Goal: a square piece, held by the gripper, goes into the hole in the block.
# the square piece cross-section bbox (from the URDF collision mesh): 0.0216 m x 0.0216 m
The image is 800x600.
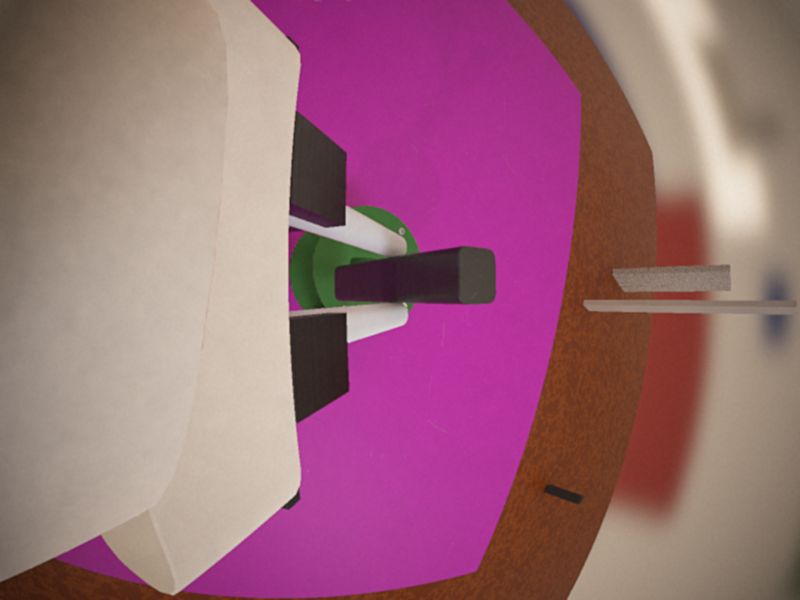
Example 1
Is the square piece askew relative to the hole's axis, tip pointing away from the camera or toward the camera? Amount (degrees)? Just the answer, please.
0°
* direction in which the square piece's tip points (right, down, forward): [-0.58, -0.01, 0.81]
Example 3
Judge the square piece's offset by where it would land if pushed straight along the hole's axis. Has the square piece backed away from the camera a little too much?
No
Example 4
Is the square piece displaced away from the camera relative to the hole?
No
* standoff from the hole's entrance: 18 mm
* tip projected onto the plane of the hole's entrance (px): (337, 284)
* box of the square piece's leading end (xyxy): [334, 266, 364, 300]
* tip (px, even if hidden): (349, 283)
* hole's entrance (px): (364, 273)
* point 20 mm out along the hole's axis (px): (379, 271)
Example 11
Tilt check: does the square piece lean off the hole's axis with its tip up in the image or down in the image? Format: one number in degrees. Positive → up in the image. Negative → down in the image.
0
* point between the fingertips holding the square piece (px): (398, 280)
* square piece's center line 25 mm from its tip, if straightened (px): (370, 281)
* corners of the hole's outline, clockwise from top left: (349, 256), (377, 257), (378, 288), (350, 289)
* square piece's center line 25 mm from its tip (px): (370, 282)
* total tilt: 1°
